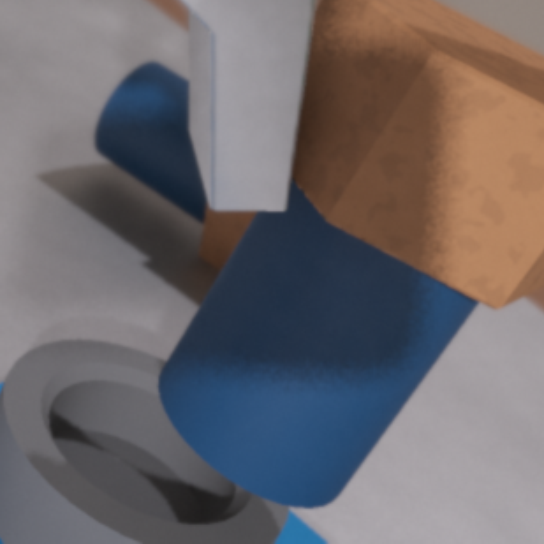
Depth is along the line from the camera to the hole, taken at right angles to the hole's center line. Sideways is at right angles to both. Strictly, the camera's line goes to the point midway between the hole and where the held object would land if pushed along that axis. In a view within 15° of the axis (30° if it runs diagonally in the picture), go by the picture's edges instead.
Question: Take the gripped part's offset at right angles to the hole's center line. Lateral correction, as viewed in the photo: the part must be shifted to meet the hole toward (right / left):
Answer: Left
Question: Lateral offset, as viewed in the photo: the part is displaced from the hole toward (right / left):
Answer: Right
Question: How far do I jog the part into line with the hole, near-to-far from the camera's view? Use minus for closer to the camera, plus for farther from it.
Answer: +3 mm
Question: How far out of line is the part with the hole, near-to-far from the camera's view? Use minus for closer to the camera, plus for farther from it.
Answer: -3 mm
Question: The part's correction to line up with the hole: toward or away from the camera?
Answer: Away
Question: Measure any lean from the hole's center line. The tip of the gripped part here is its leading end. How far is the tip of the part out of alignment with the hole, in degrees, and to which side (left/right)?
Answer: 4 degrees, left
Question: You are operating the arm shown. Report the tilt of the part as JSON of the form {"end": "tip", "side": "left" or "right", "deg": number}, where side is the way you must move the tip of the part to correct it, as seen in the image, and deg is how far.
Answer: {"end": "tip", "side": "right", "deg": 4}
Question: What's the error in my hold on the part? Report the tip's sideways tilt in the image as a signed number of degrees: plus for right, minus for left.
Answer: -4°
